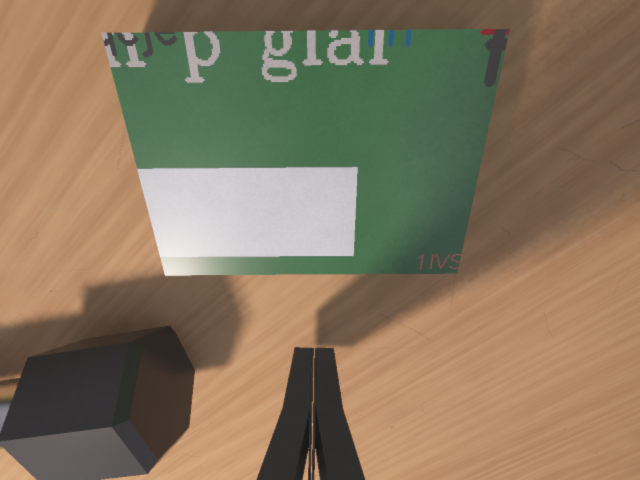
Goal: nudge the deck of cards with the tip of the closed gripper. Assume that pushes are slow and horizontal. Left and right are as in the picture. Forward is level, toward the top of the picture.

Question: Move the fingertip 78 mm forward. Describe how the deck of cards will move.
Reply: It slides along with almost no turn.

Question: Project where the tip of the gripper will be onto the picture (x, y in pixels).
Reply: (310, 163)

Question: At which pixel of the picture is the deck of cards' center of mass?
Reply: (309, 163)
